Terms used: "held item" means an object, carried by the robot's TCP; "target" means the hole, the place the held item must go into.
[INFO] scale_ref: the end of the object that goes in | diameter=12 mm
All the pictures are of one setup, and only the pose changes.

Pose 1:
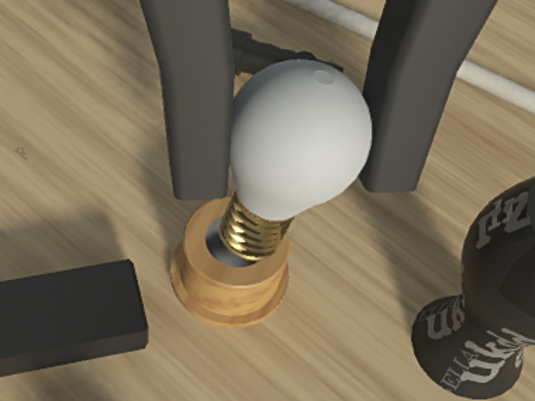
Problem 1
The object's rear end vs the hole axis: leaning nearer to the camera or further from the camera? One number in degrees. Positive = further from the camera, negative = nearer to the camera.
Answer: 11
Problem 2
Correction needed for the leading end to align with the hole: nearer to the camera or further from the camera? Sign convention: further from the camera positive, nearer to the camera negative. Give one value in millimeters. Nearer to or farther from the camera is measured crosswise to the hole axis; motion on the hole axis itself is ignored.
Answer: 6.7
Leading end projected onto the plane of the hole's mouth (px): [239, 268]
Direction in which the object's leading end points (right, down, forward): [-0.23, 0.60, 0.76]

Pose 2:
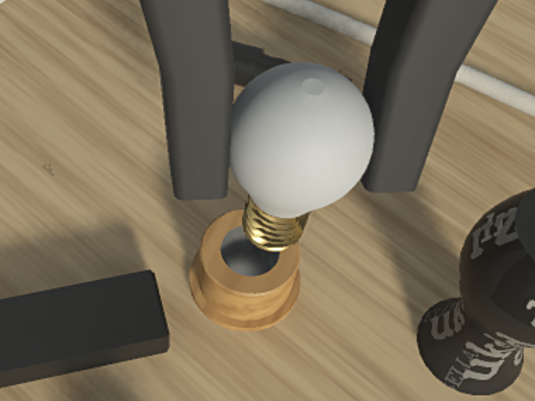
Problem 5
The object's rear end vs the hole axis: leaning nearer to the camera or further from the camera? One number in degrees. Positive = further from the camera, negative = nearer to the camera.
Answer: 2
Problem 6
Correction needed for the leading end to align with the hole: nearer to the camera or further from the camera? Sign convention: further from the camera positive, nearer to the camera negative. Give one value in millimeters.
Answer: 6.9
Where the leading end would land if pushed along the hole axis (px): [259, 280]
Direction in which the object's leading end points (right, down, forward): [-0.05, 0.50, 0.87]

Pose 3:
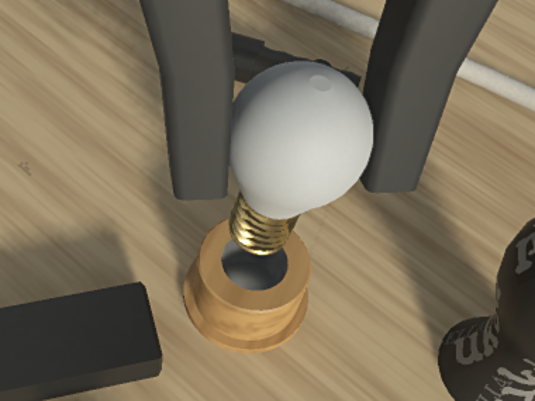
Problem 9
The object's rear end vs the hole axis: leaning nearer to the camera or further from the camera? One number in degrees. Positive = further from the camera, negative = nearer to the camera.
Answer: 5
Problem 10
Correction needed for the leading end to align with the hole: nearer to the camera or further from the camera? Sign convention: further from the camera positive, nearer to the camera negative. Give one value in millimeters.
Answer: -2.5
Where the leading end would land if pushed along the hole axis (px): [252, 249]
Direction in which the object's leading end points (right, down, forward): [-0.16, 0.54, 0.83]

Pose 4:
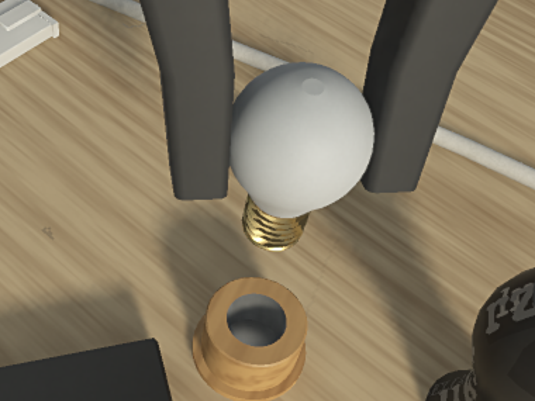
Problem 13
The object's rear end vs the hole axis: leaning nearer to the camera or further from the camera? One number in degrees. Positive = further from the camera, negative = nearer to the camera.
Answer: -3
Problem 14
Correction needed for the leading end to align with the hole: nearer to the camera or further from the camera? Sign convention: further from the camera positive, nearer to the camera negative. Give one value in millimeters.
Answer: -5.0
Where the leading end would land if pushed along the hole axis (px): [253, 298]
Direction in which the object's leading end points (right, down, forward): [-0.05, 0.50, 0.87]

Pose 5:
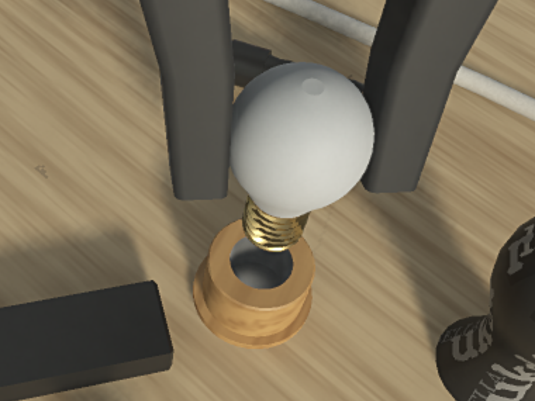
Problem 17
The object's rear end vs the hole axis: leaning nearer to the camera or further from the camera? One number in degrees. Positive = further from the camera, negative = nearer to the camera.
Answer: 0
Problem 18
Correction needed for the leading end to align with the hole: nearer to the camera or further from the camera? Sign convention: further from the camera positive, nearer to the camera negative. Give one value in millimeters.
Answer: 0.0
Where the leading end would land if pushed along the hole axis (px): [261, 261]
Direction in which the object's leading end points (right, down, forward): [-0.05, 0.50, 0.87]

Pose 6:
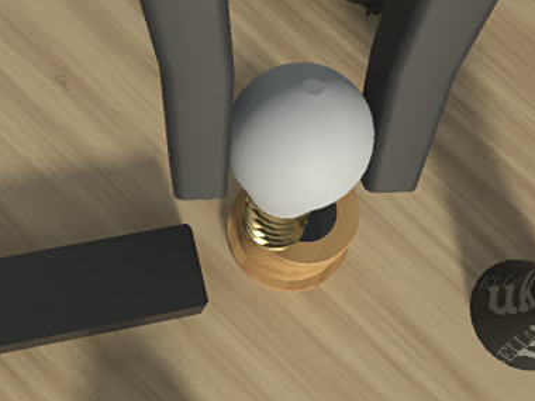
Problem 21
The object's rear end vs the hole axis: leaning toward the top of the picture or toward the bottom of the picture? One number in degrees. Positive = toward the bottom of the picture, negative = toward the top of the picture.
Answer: -15
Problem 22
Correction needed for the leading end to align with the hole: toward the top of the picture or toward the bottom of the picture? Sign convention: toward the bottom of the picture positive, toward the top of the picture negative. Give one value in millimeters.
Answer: -4.1
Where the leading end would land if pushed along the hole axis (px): [270, 228]
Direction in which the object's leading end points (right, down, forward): [-0.05, 0.50, 0.87]

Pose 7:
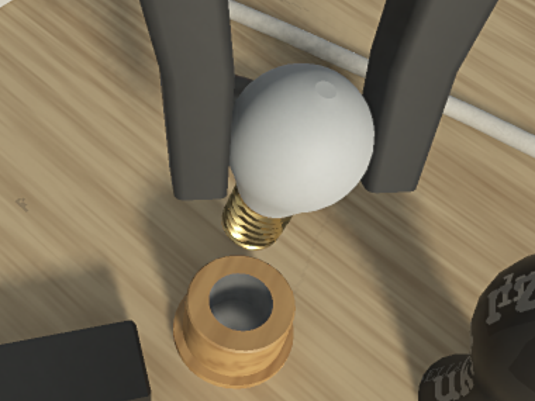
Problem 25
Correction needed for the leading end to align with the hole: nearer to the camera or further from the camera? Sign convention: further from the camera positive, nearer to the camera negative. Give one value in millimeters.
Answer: -7.9
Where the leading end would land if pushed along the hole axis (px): [239, 266]
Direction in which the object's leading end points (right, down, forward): [-0.21, 0.48, 0.85]

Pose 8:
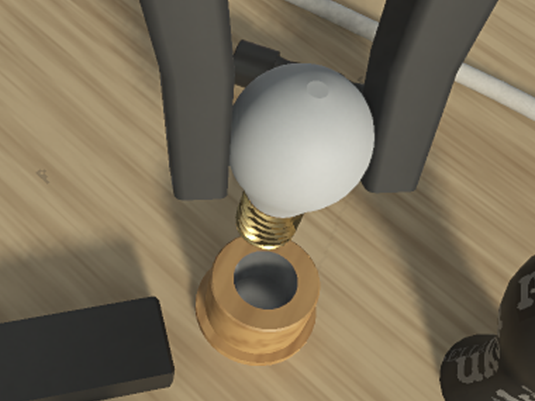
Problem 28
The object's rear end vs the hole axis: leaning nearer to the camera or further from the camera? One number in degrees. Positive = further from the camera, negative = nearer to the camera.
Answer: 2
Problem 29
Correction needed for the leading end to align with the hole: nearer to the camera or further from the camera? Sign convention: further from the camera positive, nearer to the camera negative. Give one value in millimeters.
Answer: -4.8
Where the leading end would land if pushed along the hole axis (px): [255, 254]
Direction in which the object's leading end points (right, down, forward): [-0.10, 0.47, 0.88]
